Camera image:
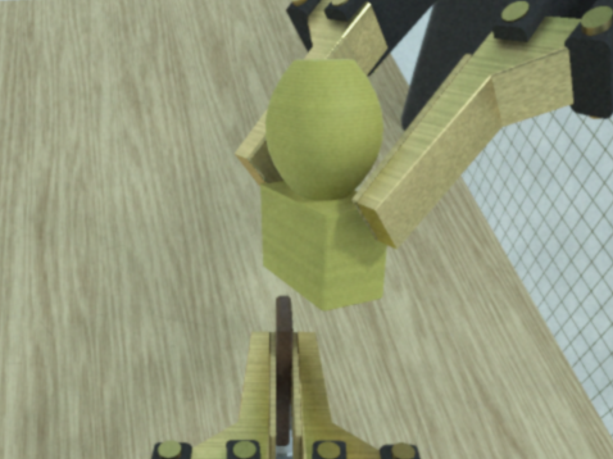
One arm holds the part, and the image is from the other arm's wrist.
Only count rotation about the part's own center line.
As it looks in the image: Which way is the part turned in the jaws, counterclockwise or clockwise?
Clockwise

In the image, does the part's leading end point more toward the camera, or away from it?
Away

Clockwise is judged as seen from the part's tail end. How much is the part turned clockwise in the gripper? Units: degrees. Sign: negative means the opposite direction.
14

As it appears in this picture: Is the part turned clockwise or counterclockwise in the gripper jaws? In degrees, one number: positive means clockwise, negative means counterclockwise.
14
